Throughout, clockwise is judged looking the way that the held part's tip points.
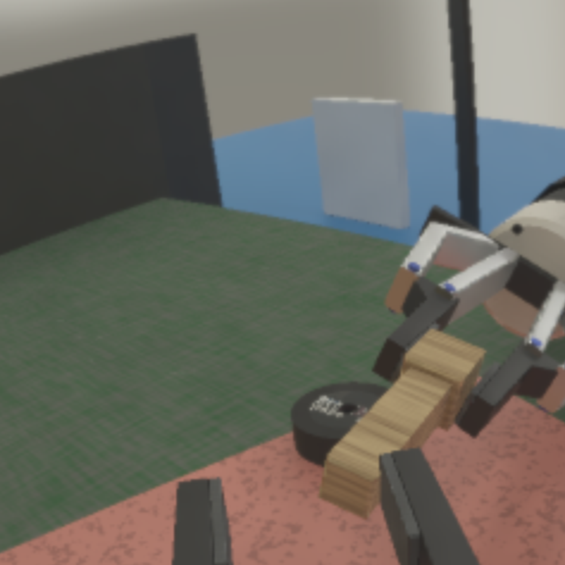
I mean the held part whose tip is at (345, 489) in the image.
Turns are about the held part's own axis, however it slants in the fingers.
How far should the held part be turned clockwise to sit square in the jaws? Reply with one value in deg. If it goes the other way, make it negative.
-11
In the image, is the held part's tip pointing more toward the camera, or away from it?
Toward
